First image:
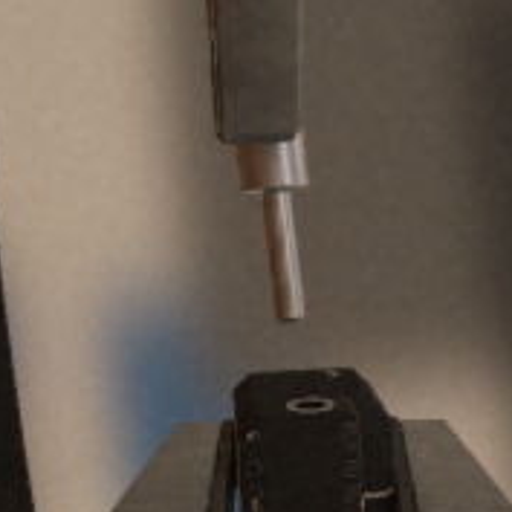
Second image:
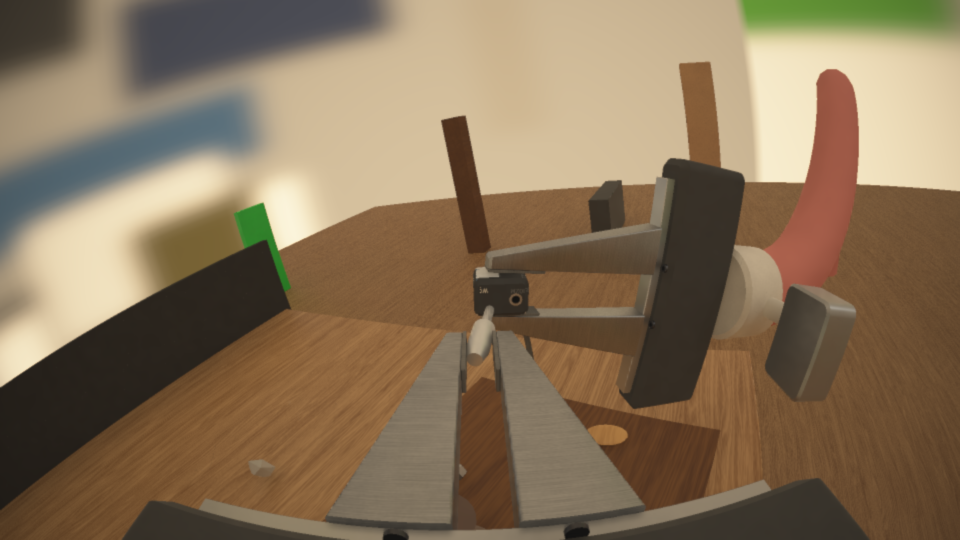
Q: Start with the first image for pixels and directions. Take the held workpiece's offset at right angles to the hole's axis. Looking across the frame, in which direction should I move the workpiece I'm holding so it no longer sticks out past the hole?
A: To the right.
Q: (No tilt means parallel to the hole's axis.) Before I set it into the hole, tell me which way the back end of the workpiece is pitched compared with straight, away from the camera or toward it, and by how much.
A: Away from the camera by 10°
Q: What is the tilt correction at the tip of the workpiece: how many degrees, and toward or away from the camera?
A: 10° away from the camera
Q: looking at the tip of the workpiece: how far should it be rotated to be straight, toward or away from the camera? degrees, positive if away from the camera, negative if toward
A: +10°
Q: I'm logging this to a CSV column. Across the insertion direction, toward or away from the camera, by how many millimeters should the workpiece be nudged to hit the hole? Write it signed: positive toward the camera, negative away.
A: 12.6
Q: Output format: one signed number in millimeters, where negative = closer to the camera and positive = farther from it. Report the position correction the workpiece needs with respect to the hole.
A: -12.6
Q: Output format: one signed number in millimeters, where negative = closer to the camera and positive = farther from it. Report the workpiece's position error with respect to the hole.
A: 12.6
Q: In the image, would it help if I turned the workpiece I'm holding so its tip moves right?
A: No
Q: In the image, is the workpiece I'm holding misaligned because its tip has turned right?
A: Yes
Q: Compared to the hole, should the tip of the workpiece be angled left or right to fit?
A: Left.
